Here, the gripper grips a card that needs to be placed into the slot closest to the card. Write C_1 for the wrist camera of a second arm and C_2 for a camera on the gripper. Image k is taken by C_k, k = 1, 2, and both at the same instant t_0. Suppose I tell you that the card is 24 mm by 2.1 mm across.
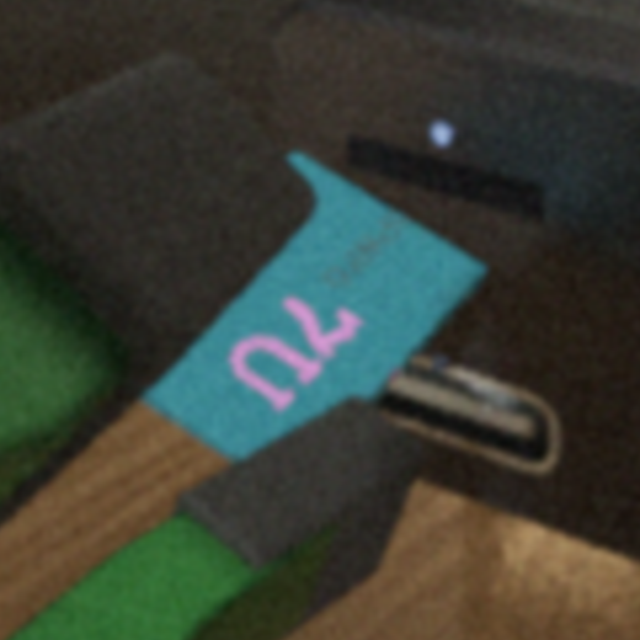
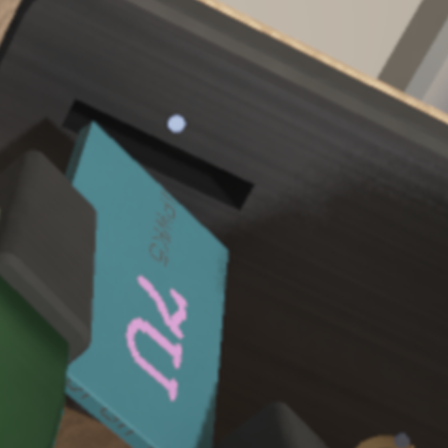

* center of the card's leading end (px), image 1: (390, 214)
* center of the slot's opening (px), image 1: (443, 176)
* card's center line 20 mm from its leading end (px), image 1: (266, 339)
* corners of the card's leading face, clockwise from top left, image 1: (297, 150), (487, 266), (485, 279), (296, 163)
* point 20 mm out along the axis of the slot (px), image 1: (318, 233)
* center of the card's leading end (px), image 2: (156, 190)
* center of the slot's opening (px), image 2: (158, 155)
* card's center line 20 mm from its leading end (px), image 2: (131, 317)
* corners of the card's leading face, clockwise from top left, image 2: (80, 129), (93, 120), (227, 248), (214, 256)
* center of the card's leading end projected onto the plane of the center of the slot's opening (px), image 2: (152, 165)
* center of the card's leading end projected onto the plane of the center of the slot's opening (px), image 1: (442, 190)
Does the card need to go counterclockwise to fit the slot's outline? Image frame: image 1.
Yes
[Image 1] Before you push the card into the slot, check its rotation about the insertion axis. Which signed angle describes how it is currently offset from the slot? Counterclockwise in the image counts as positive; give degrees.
-21°
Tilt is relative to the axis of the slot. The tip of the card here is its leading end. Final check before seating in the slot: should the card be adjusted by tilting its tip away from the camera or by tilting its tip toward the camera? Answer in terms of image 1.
It should be adjusted by tilting its tip 12° away from the camera.
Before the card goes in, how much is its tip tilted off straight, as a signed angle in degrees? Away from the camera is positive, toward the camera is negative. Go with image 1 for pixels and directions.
-12°
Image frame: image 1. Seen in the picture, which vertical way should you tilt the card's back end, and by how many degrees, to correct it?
Up, 17°
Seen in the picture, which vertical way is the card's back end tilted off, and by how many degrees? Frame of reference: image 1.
Down, 17°
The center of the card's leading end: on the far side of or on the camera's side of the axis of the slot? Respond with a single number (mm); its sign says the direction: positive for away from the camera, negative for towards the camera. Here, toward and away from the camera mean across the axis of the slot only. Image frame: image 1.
0.9
